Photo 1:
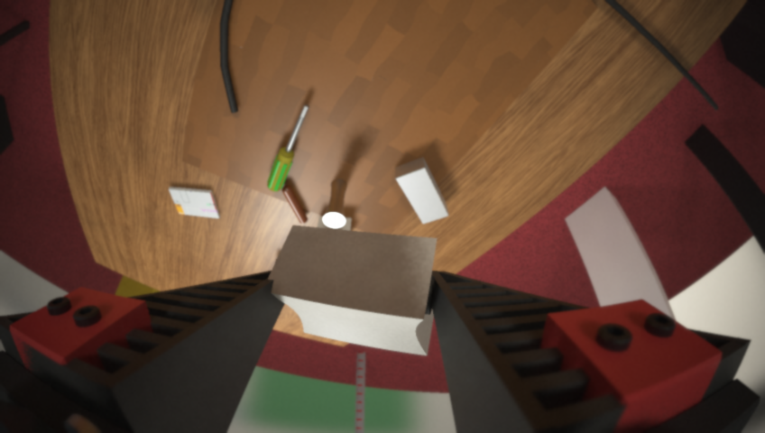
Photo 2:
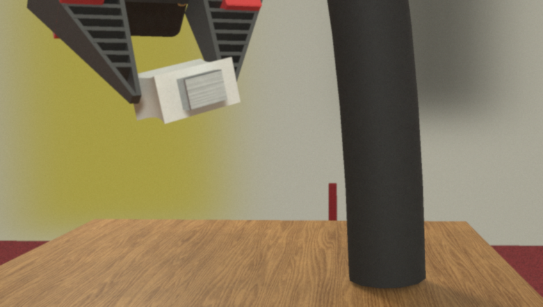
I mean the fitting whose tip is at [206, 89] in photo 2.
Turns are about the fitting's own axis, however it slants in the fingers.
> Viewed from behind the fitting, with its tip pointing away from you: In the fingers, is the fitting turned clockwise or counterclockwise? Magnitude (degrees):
clockwise, 12°
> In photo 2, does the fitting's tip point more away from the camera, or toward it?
toward
